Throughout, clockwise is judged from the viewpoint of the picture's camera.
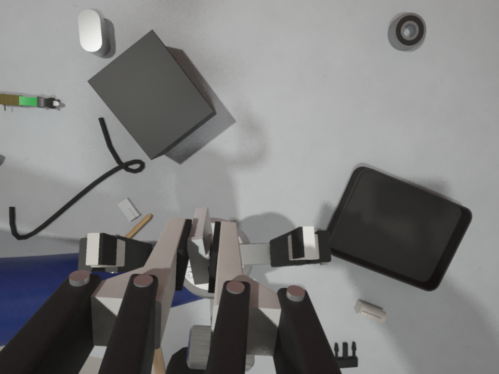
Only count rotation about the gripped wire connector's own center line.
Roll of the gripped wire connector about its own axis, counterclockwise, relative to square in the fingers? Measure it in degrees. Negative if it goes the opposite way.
13
